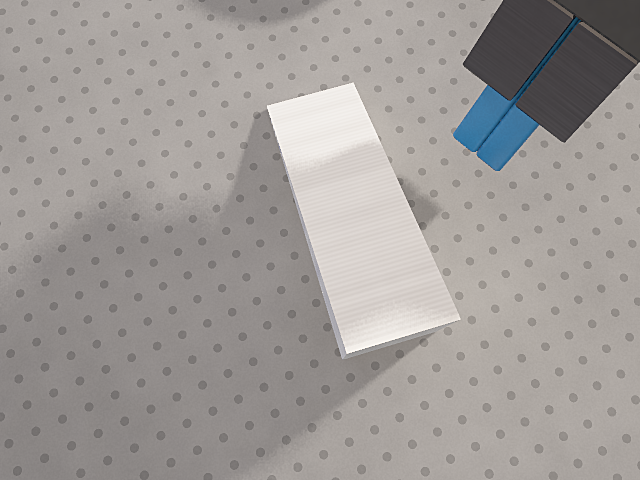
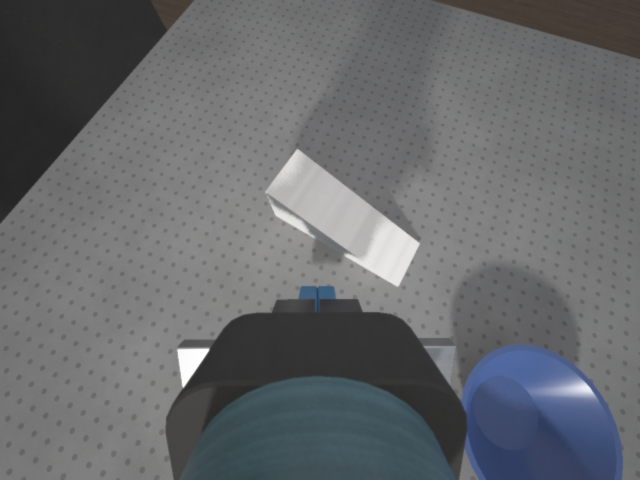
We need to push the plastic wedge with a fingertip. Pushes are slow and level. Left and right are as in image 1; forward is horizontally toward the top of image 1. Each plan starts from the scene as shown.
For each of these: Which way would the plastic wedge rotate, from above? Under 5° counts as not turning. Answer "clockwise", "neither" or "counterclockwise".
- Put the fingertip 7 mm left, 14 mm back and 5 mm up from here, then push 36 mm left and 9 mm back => counterclockwise
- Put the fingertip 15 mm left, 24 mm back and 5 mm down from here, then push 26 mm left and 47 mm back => clockwise
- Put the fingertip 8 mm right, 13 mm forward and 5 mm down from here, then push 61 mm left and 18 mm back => counterclockwise
